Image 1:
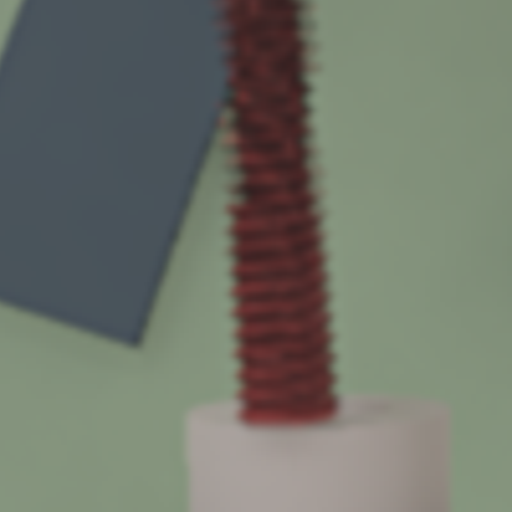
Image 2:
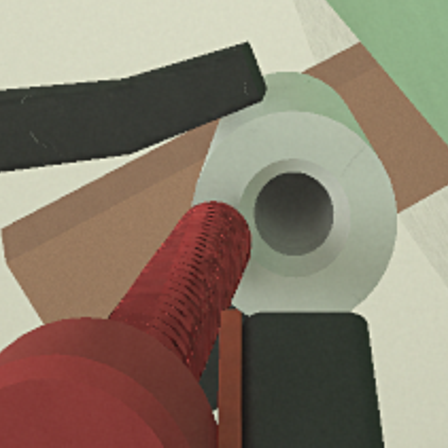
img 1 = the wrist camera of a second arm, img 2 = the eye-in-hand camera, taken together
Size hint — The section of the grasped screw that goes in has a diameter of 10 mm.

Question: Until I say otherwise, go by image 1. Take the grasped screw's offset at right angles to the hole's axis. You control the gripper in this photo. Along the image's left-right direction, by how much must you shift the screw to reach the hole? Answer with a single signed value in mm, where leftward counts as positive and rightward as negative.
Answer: -2.9 mm

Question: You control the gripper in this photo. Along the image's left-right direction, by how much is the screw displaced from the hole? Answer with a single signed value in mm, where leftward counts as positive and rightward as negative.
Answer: +2.9 mm

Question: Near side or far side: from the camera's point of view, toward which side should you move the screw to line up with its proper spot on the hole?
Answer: Far side

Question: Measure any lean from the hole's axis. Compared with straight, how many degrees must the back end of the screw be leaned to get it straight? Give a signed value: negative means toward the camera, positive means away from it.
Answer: +5°

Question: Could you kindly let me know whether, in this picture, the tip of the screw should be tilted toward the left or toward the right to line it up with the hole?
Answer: The tip should be tilted toward the left.

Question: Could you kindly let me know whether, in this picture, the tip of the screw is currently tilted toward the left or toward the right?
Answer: The tip is tilted toward the right.
